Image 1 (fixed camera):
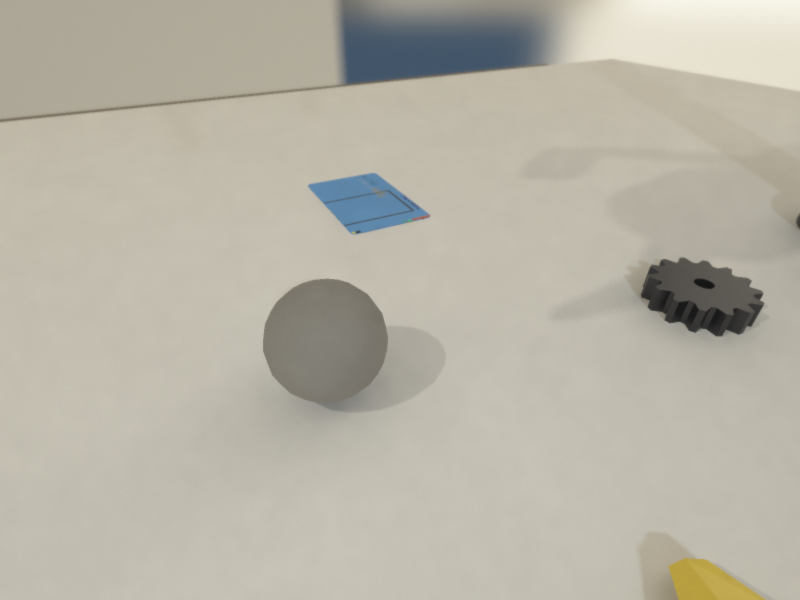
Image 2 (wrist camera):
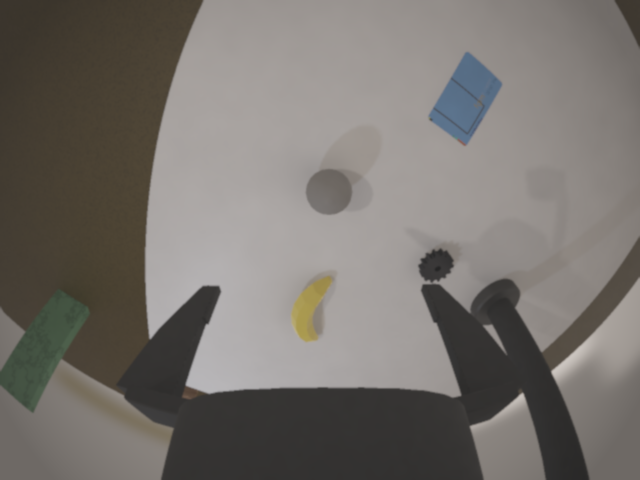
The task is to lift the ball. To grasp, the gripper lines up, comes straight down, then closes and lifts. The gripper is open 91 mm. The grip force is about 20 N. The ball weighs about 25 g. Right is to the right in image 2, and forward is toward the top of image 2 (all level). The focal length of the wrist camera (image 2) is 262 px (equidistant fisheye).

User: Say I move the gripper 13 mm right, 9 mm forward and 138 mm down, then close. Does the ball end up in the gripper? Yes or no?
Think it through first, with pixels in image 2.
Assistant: Open fingertips: (282, 172) and (385, 172)
Their height above the table: 26 mm
Way in: clear.
The fingers overlap it by 4 mm from their tips.
They only catch its edge, so the first finger pushes it aside.
Answer: No
